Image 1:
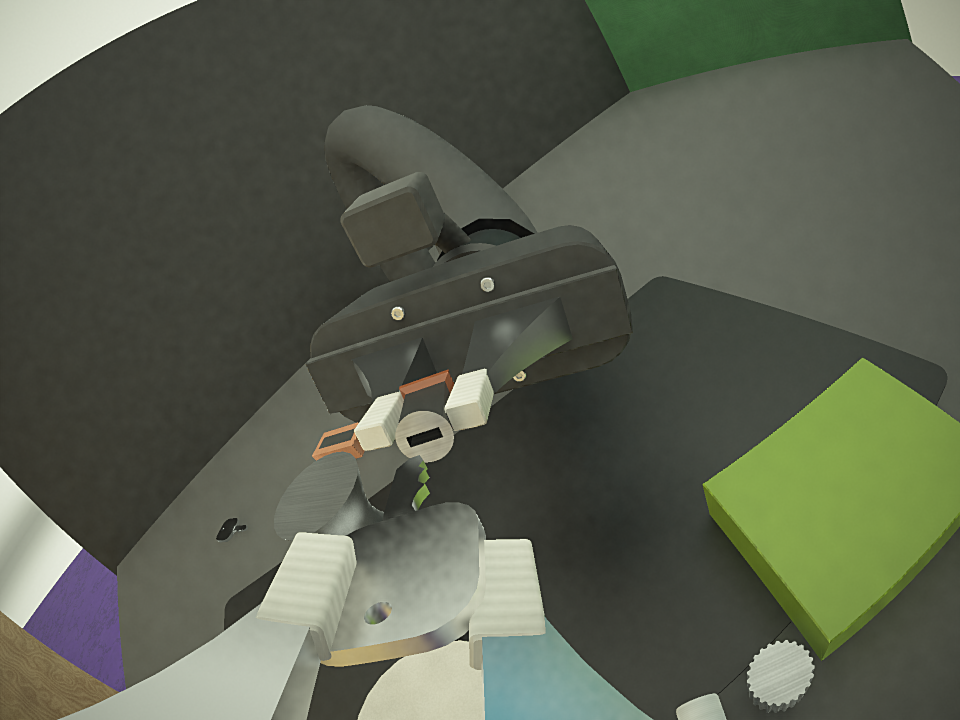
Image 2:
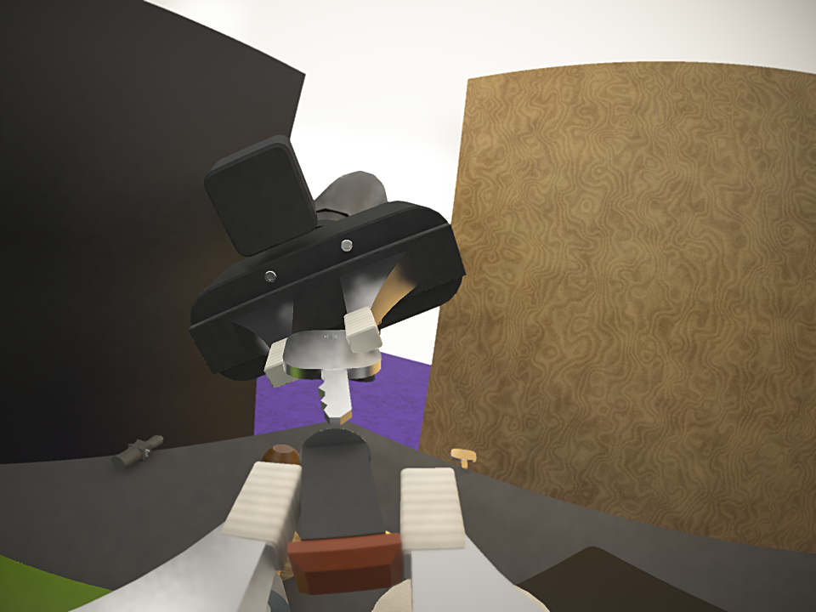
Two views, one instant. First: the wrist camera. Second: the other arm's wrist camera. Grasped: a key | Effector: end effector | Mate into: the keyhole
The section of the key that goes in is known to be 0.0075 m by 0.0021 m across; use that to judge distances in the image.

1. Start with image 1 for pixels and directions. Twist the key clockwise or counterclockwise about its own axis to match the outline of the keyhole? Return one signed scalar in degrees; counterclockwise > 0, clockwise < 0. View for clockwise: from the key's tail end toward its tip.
-2

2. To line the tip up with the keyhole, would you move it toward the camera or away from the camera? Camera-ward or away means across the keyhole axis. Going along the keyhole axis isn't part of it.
Away

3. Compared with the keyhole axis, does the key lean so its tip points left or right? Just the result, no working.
Right

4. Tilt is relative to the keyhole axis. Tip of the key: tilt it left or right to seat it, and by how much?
Left by 2°

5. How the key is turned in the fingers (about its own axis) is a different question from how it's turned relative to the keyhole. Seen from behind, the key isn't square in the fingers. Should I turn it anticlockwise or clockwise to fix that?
clockwise

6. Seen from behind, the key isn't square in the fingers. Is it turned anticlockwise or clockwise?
anticlockwise

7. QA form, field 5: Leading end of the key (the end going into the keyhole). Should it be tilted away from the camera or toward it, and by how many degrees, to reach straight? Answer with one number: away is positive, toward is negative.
-2°

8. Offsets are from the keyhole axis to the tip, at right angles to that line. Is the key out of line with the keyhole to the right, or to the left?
left

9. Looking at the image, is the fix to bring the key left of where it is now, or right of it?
The fix is to bring it right.
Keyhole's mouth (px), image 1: (424, 437)
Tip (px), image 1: (416, 460)
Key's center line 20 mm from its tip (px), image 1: (404, 516)
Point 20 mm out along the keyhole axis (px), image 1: (419, 486)
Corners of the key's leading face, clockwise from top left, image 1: (409, 458), (419, 454), (423, 463), (414, 466)
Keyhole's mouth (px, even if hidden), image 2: (335, 458)
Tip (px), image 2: (335, 421)
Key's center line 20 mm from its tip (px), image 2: (332, 377)
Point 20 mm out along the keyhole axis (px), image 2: (331, 407)
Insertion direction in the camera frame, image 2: [0.21, 0.25, -0.94]
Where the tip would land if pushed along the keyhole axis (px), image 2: (338, 453)
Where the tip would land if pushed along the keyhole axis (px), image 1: (420, 434)

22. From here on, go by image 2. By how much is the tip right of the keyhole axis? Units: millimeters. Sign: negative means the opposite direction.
0.6

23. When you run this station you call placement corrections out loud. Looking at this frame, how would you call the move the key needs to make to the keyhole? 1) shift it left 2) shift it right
1

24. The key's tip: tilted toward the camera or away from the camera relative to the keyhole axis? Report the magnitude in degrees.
3 deg away

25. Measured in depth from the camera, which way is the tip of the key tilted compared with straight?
Away from the camera
